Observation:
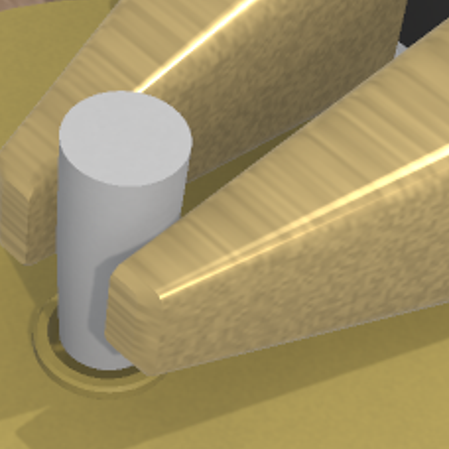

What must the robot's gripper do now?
It's lined up and straight, so push it straight in.
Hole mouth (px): [105, 332]
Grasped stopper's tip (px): [106, 332]
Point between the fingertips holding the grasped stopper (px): [66, 269]
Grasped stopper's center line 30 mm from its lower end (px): [125, 137]
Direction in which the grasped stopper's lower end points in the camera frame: [-0.07, 0.70, 0.71]
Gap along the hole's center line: 0.2 mm
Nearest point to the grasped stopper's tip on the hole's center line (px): [105, 331]
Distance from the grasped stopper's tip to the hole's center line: 0.1 mm
